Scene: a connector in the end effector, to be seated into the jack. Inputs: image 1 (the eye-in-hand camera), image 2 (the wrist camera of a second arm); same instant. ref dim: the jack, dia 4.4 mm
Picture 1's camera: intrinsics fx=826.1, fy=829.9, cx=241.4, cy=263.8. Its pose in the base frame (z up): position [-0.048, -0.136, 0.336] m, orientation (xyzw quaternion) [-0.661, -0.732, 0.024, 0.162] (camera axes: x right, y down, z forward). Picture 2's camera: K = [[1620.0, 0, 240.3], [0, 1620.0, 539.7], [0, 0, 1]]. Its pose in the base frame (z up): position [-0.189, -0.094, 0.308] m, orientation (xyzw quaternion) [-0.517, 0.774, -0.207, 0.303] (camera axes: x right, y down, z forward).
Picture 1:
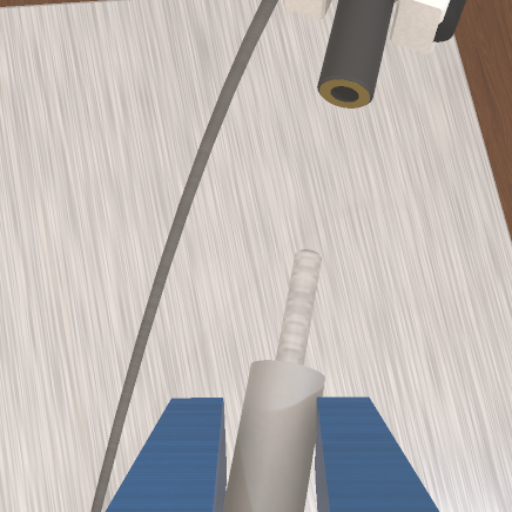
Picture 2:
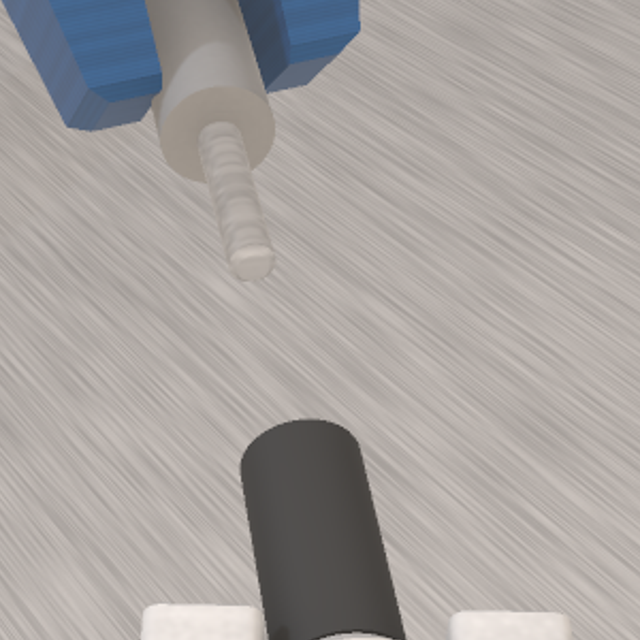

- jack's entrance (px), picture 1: [344, 94]
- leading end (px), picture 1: [309, 253]
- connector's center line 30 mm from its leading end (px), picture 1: [272, 459]
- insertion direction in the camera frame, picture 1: [0.24, -0.92, 0.31]
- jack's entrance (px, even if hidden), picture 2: [299, 459]
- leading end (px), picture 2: [253, 268]
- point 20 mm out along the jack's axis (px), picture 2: [263, 279]
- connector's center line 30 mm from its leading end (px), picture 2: [197, 58]
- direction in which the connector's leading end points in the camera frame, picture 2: [0.17, 0.76, -0.62]
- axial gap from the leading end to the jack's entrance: 25.2 mm
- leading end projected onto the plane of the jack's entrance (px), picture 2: [297, 488]
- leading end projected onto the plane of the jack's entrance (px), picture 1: [343, 104]
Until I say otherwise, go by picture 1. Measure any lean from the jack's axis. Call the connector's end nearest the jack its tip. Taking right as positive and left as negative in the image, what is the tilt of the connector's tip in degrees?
-3°
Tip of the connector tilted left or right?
Left
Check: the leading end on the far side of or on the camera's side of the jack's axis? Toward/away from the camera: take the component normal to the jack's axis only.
far side
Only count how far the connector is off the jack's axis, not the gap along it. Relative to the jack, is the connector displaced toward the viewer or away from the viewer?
Away from the viewer
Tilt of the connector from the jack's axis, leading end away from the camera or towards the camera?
away
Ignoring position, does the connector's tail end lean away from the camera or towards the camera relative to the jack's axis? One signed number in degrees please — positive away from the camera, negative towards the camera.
-2
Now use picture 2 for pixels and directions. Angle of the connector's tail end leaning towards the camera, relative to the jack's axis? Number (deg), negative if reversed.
3
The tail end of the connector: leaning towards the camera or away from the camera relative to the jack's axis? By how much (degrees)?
towards, 3 degrees
